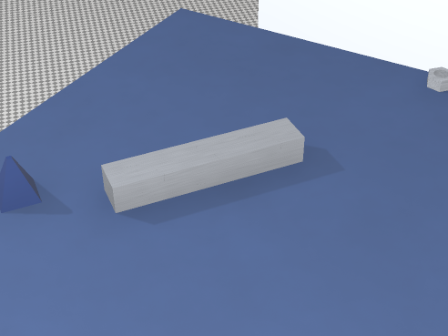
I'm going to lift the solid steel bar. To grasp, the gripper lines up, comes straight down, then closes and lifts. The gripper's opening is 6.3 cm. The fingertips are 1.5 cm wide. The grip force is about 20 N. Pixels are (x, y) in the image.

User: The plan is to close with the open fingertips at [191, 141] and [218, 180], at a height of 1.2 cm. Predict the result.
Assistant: It's held firmly, and lifts cleanly.
